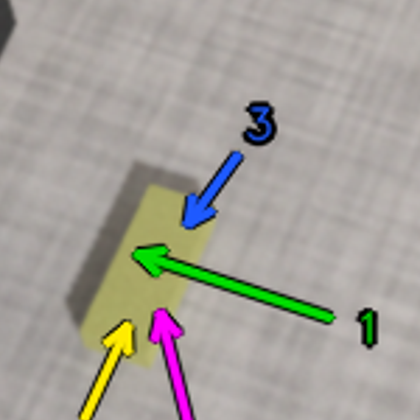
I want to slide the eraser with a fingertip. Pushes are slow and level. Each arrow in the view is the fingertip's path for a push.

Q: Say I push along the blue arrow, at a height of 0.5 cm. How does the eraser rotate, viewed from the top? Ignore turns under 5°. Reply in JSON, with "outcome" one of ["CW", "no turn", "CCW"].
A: {"outcome": "no turn"}
